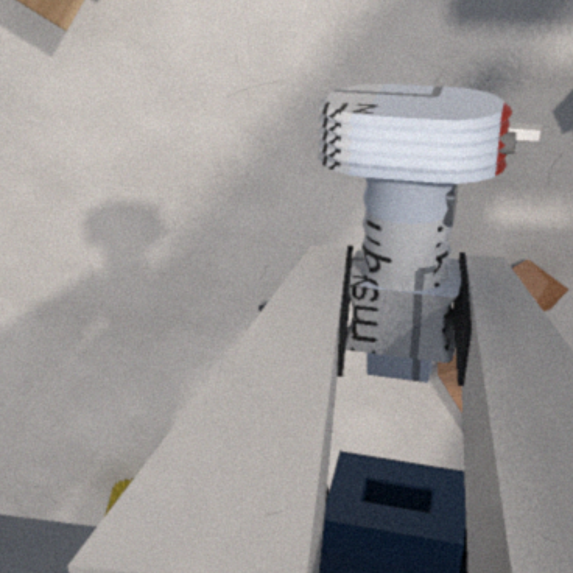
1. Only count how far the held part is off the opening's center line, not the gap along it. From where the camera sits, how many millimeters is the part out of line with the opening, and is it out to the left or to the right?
2.3 mm, to the left

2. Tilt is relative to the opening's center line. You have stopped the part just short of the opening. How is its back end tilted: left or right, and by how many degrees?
Left, 2°

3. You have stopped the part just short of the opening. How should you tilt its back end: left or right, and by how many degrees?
Right, 2°

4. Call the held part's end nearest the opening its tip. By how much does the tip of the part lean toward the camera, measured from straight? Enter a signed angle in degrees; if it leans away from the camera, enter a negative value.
5°

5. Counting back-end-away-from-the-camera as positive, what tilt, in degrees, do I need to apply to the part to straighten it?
-5 degrees

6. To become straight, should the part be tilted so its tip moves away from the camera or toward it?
It should be tilted so its tip moves away from the camera.

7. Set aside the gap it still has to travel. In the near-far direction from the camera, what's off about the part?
It's too far from the camera.

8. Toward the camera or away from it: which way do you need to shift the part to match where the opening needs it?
Toward

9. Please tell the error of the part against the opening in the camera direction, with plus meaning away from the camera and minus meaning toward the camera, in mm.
+3.8 mm

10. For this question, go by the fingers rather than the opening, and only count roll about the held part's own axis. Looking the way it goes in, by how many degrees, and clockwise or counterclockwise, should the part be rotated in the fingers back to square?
It should be rotated 9° counterclockwise back to square.
